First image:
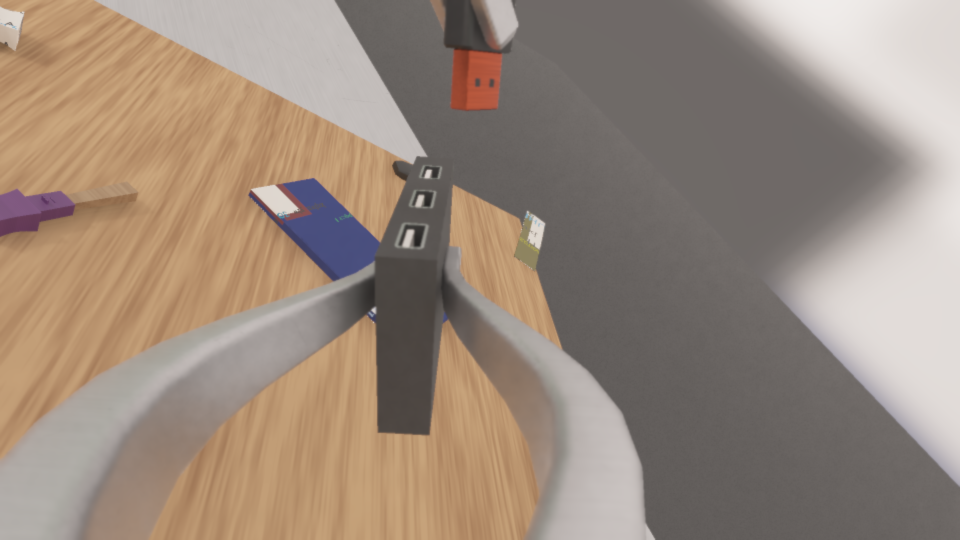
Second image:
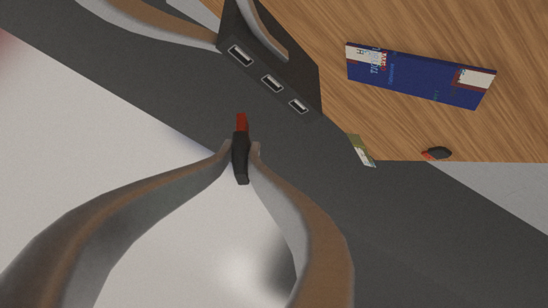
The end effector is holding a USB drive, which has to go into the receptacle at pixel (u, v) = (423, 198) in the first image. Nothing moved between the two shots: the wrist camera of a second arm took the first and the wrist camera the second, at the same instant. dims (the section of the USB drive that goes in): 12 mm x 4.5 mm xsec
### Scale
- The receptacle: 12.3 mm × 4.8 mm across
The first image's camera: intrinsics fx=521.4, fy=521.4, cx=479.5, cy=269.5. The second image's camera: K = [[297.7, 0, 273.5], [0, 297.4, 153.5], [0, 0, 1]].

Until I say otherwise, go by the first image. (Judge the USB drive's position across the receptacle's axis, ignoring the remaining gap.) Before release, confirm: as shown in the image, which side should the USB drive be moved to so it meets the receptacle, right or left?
Left
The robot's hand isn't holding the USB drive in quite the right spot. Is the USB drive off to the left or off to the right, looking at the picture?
It's off to the right.
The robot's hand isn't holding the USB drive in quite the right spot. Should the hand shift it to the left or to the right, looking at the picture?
It should shift it to the left.
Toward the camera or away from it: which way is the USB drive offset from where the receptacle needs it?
Toward
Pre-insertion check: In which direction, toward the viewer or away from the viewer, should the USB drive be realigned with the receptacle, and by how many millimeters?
Away from the viewer, 9.1 mm
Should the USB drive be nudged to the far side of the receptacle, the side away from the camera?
Yes
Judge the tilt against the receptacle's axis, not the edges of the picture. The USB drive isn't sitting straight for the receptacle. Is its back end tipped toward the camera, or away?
Away
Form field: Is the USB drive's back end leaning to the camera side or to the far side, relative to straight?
The back end leans 5° to the far side.
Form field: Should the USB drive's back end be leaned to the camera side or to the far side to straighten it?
The back end should be leaned 5° to the camera side.
